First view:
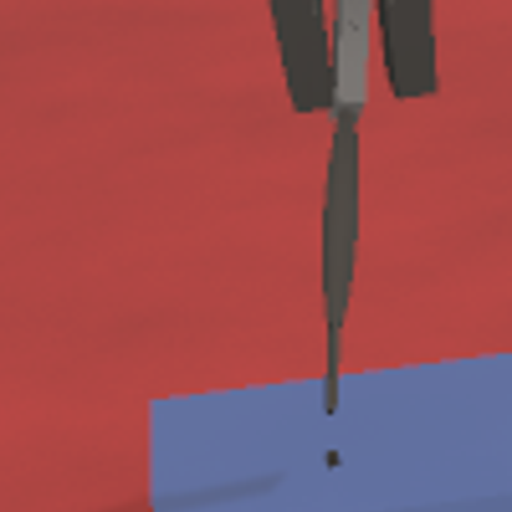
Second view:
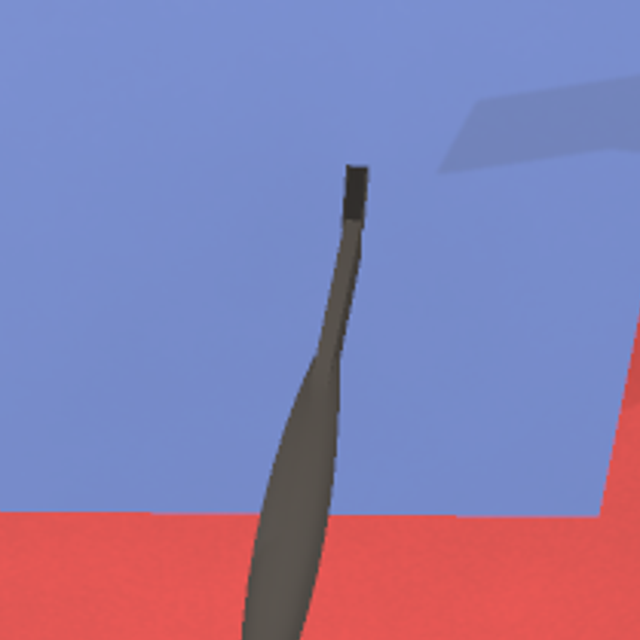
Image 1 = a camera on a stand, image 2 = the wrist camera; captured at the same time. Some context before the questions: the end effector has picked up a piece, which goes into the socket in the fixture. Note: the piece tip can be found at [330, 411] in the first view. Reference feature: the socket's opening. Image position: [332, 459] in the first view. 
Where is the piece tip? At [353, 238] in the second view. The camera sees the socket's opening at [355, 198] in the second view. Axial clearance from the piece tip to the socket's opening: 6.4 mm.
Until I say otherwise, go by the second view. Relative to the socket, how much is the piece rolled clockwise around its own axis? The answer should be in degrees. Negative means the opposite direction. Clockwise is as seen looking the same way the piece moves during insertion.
-3
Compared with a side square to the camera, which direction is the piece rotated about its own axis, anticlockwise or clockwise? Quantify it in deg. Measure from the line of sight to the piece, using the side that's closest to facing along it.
anticlockwise, 6°
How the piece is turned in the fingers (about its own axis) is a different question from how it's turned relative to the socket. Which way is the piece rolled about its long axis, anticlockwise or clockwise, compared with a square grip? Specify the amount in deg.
anticlockwise, 3°
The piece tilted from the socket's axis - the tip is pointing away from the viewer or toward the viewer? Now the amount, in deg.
toward, 25°
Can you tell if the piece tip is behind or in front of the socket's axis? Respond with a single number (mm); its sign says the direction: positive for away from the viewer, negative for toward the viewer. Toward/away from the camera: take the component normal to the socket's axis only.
-0.5
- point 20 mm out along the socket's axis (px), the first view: [308, 304]
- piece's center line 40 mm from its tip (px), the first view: [348, 83]
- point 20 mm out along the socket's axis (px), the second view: [378, 351]
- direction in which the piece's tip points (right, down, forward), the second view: [0.18, -0.91, 0.37]
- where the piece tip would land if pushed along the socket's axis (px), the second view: [346, 193]
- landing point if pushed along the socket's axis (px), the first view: [338, 459]
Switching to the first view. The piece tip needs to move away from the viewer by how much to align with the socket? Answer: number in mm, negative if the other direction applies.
0.4
